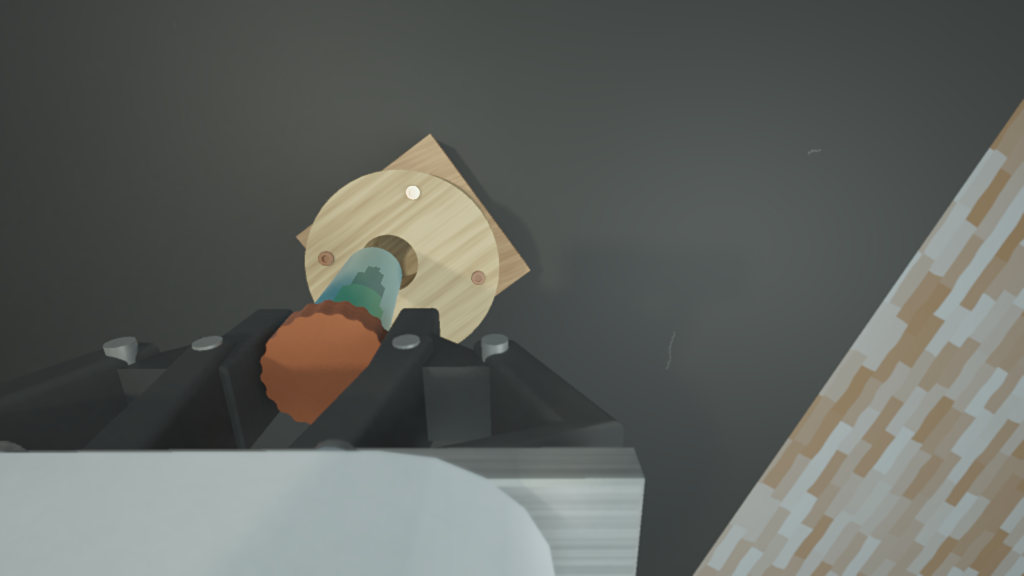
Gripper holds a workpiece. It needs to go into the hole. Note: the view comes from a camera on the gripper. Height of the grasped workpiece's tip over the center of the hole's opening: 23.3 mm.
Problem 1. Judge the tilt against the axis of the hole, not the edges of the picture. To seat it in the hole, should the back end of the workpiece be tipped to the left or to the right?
left
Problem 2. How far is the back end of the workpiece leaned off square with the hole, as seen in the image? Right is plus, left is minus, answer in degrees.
4.9°
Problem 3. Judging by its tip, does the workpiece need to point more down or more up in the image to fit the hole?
down
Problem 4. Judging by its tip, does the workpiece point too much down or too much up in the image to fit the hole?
up
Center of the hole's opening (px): [388, 263]
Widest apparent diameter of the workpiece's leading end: 52 px
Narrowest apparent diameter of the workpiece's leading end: 48 px
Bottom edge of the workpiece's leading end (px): [375, 298]
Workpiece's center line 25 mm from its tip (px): [363, 295]
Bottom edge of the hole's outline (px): [390, 291]
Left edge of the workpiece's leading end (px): [347, 274]
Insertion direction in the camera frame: [-0.07, -0.21, 0.98]
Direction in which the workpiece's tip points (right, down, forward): [-0.16, -0.27, 0.95]
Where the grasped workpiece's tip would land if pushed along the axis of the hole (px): [386, 262]
